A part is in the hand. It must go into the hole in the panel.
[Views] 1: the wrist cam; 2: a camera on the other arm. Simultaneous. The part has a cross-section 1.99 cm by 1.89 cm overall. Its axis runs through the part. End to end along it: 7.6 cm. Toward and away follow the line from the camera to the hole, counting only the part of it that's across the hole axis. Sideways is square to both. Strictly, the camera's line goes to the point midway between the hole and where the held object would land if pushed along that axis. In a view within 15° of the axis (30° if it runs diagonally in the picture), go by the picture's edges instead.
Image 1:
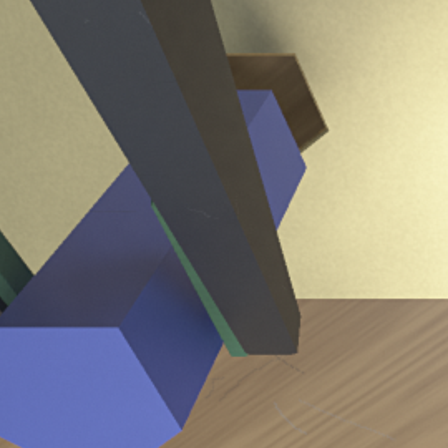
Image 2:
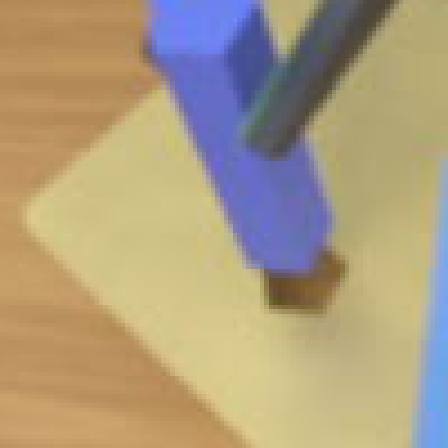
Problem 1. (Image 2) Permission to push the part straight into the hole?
Yes. It's lined up and straight, so push it straight in.
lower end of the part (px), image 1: (240, 147)
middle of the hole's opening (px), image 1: (263, 110)
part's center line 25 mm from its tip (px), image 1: (200, 209)
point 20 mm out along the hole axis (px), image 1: (237, 150)
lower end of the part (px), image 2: (285, 234)
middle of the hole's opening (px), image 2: (301, 274)
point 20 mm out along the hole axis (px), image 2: (284, 229)
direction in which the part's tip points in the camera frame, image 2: [0.01, 0.47, 0.88]
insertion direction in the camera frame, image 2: [0.01, 0.47, 0.88]
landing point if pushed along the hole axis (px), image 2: (301, 275)
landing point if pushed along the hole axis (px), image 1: (262, 110)
